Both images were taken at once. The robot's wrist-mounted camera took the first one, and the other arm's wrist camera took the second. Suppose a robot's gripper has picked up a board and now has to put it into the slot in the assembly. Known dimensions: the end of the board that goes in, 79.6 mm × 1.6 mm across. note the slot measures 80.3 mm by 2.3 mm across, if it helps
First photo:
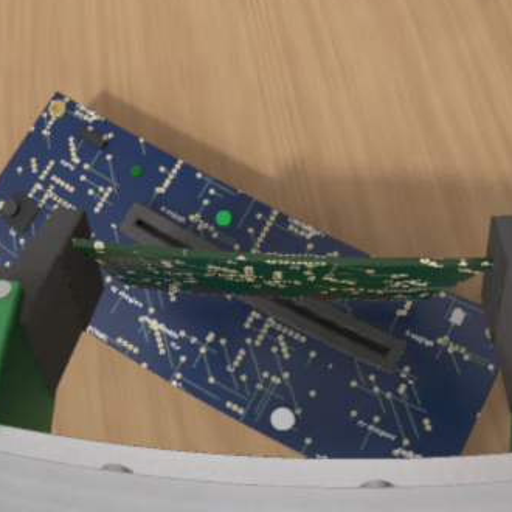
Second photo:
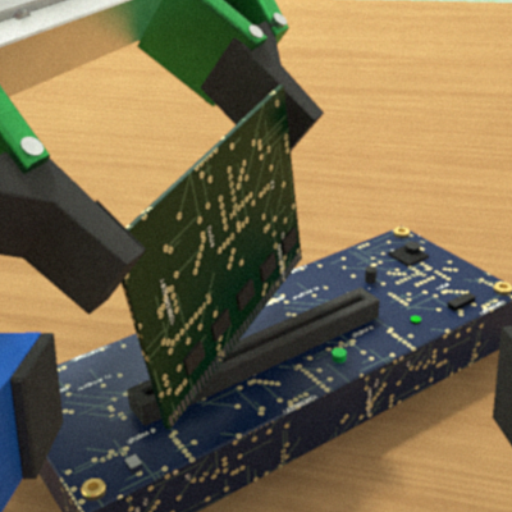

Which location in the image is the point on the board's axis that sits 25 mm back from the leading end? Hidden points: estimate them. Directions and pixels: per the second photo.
[228, 267]
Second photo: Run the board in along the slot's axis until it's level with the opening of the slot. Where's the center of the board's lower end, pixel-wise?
[241, 350]
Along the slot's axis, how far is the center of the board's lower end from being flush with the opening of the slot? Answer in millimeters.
5.8 mm
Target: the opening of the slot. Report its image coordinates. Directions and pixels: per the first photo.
[255, 286]
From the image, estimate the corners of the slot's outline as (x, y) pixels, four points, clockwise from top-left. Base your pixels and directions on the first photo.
[141, 218], [385, 346], [382, 353], [137, 225]
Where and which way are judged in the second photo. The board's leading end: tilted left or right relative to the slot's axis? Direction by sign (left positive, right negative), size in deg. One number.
-5.8
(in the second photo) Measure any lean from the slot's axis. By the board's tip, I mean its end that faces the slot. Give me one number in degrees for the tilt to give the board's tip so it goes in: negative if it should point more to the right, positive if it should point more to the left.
+5.8°
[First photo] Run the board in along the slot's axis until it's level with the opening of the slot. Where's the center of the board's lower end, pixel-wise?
[280, 298]
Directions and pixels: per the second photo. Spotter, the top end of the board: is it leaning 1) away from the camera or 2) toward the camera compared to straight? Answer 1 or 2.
2
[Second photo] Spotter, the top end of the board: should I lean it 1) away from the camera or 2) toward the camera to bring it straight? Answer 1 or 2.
1
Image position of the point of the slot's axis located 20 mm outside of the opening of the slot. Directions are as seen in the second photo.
[260, 286]
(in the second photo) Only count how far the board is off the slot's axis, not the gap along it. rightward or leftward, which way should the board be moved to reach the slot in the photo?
rightward
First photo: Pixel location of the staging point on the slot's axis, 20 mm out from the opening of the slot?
[245, 272]
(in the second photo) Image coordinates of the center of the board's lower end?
[240, 334]
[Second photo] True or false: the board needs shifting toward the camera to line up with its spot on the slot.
False
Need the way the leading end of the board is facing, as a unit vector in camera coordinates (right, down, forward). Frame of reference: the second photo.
[0.14, 0.76, 0.63]
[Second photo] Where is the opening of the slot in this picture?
[261, 340]
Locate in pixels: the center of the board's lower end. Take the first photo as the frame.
[278, 295]
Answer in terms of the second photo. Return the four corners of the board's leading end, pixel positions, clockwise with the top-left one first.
[295, 261], [299, 262], [173, 425], [168, 424]
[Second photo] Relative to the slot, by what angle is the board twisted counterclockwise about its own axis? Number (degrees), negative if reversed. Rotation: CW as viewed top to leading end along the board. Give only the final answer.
26.2
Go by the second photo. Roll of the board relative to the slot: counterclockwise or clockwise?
counterclockwise
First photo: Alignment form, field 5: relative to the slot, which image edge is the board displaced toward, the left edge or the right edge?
Right edge
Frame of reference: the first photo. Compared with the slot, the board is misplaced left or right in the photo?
Right
